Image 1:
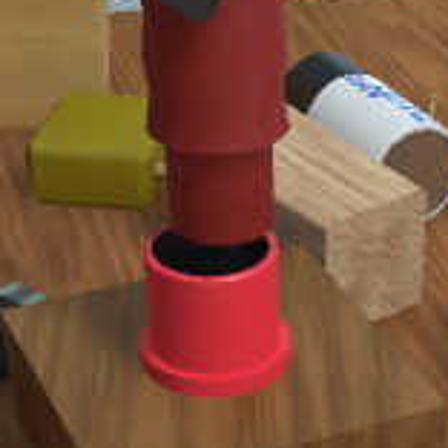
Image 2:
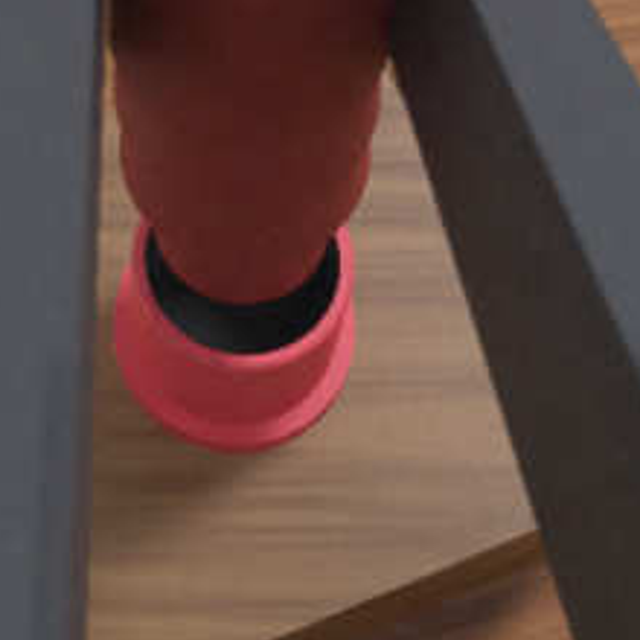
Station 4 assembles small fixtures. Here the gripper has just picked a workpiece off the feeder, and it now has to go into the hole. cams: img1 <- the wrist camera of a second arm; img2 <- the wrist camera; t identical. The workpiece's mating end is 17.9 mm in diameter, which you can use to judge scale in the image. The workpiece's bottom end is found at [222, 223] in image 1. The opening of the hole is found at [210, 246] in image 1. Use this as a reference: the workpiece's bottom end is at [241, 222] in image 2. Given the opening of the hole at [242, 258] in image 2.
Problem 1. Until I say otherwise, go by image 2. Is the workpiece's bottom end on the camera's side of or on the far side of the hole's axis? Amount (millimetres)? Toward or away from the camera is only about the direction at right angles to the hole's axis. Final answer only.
2.1 mm to the far side
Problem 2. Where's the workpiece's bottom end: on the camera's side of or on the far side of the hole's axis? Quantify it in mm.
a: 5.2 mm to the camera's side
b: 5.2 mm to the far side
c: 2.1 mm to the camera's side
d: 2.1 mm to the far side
d
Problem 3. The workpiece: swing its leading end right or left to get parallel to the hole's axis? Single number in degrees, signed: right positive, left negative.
-2
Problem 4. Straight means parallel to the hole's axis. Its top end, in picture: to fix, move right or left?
right
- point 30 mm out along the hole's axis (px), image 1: [201, 80]
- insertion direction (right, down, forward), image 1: [-0.03, 0.78, 0.62]
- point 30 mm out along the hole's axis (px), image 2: [259, 130]
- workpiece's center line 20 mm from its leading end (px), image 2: [244, 135]
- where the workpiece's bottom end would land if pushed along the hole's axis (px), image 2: [239, 238]
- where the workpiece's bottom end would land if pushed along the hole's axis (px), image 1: [223, 245]
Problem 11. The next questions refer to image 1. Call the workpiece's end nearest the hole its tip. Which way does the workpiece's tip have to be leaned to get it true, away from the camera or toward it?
Away
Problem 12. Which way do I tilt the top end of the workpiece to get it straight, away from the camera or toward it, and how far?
Toward the camera, 2 degrees
